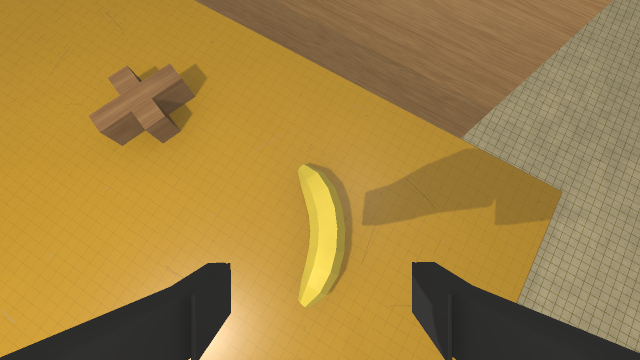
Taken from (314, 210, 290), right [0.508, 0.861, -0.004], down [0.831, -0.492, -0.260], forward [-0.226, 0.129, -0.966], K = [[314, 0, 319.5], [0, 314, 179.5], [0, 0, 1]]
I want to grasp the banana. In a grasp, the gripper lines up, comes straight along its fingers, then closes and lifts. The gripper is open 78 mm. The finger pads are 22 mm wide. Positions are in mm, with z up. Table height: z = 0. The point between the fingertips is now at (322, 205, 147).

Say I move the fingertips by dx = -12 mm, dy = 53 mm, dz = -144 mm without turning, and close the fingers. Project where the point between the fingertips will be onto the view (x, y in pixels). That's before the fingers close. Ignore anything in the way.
(364, 232)

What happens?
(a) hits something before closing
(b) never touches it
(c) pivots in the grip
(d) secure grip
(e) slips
a

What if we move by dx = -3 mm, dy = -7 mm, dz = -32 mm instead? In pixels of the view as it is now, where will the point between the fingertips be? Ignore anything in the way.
(307, 284)

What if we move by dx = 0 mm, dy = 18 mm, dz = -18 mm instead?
(352, 265)

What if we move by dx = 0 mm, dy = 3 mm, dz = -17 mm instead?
(326, 282)

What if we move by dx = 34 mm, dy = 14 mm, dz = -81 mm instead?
(365, 314)

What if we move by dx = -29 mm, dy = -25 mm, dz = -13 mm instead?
(246, 258)

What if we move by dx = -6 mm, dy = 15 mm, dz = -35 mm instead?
(339, 258)

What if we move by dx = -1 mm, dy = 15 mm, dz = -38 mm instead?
(343, 266)

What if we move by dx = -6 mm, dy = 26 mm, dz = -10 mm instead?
(362, 246)
